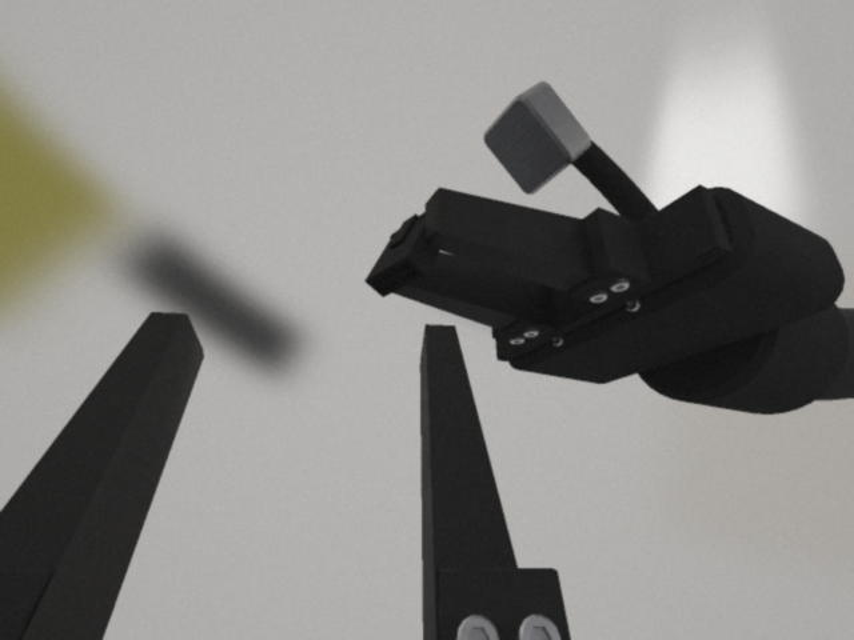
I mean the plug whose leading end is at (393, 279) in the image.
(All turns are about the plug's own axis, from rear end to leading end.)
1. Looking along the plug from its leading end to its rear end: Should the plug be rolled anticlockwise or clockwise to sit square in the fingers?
anticlockwise
